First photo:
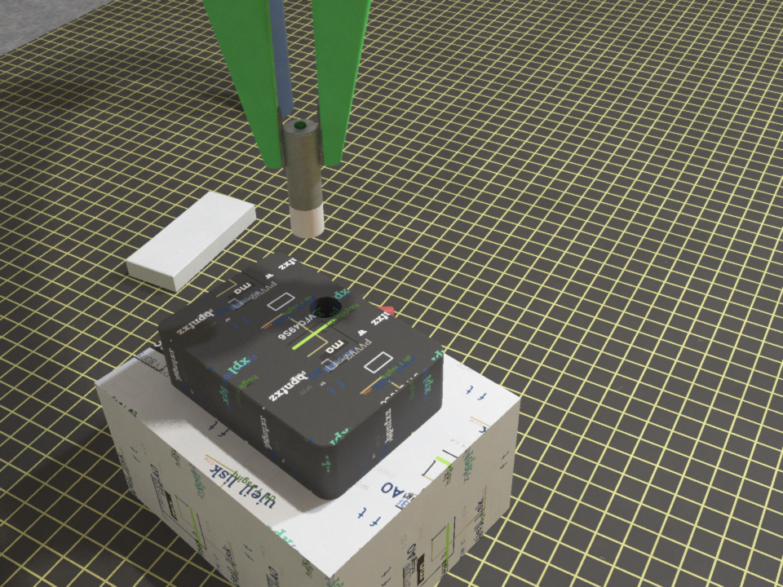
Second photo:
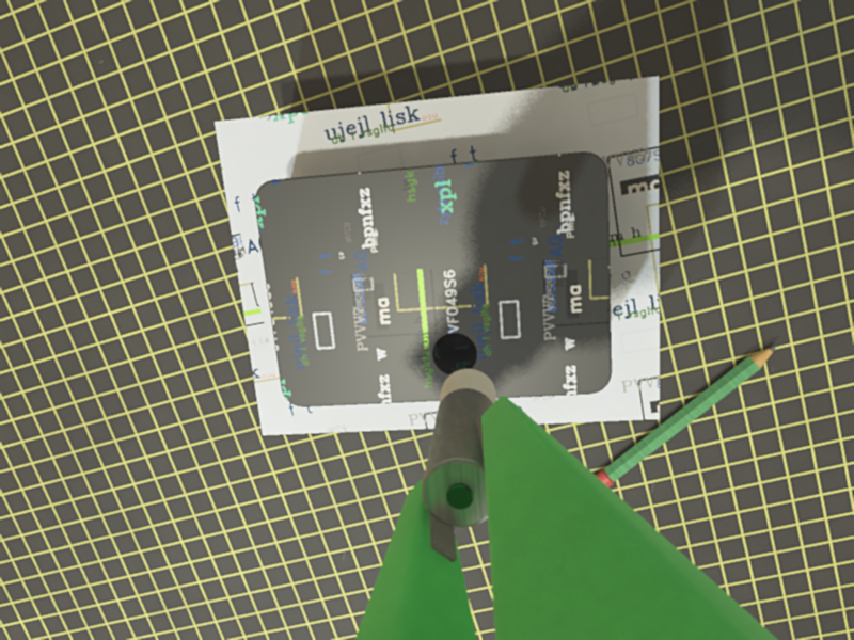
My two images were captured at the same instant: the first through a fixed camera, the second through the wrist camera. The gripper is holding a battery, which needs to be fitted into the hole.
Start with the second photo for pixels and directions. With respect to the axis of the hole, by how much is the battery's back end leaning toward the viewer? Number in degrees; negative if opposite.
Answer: -1
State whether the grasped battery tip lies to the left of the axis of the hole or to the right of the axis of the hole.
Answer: right
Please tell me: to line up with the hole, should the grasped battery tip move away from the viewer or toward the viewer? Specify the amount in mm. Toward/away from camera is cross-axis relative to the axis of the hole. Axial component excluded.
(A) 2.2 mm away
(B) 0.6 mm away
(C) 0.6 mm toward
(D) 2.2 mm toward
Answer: A
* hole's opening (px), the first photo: (325, 307)
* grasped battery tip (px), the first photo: (307, 229)
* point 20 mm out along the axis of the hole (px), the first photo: (322, 273)
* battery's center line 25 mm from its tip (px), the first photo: (304, 180)
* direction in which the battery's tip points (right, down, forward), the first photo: [0.00, 0.78, 0.63]
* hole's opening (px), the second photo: (454, 354)
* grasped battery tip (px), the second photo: (468, 394)
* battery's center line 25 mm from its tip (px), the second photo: (465, 435)
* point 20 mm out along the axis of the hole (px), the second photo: (451, 373)
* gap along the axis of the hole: 42.0 mm
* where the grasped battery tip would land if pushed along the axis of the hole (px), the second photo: (472, 350)
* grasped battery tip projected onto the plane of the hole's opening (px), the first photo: (315, 302)
